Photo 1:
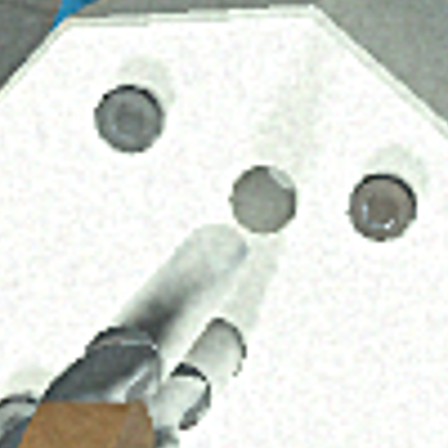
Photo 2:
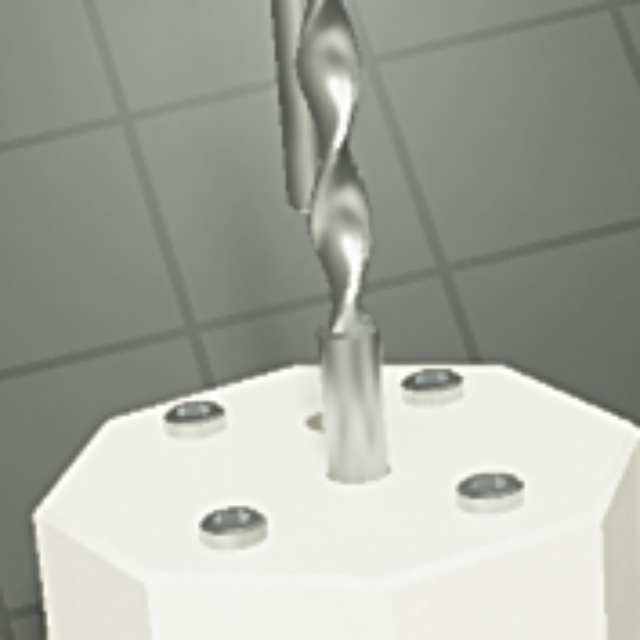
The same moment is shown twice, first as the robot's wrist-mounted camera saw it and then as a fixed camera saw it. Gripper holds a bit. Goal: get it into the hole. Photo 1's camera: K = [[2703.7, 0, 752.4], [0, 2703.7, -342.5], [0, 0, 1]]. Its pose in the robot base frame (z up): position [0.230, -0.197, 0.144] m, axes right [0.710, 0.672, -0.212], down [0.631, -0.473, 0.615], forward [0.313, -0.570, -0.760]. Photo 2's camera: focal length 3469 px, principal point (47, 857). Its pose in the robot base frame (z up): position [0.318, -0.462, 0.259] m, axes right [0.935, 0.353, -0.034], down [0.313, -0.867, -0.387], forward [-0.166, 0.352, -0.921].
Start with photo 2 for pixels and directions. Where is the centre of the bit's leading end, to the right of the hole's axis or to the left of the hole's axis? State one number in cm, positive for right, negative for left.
0.00
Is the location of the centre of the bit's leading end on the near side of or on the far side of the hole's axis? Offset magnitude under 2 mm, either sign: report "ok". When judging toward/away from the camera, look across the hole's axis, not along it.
ok
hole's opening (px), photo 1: (264, 199)
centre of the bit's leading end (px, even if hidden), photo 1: (215, 257)
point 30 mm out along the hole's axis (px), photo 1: (165, 315)
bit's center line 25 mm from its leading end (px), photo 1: (117, 372)
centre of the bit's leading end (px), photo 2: (318, 205)
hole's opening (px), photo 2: (335, 420)
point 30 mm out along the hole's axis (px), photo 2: (302, 11)
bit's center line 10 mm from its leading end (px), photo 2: (307, 66)
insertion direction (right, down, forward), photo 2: [0.11, 0.88, 0.46]
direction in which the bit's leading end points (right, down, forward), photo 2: [0.11, 0.88, 0.46]
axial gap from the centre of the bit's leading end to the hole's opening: 1.62 cm
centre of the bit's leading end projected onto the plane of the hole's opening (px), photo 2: (335, 420)
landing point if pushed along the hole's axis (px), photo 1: (264, 199)
